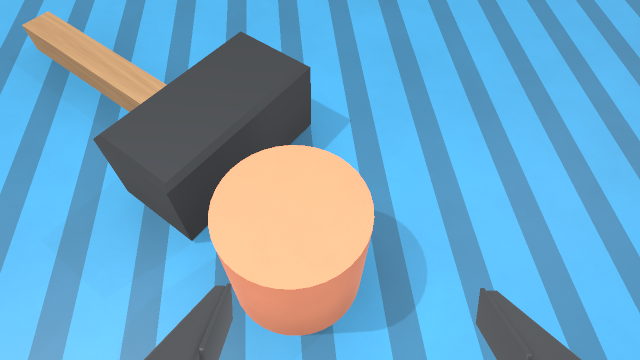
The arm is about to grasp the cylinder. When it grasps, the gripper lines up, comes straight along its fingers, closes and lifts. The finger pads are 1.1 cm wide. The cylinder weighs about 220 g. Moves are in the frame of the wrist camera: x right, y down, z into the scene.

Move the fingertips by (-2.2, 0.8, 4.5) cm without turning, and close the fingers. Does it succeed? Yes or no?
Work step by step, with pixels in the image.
Open fingertips: (198, 288) and (375, 291)
Their height above the table: 6.2 cm
Way in: clear.
The fingers overlap it by 0.2 cm from their tips.
They meet a corner or a slope.
That's too steep for friction to hold.
Answer: No

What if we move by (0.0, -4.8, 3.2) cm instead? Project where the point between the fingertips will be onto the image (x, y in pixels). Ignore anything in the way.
(347, 139)

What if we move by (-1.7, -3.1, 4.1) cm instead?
(300, 186)
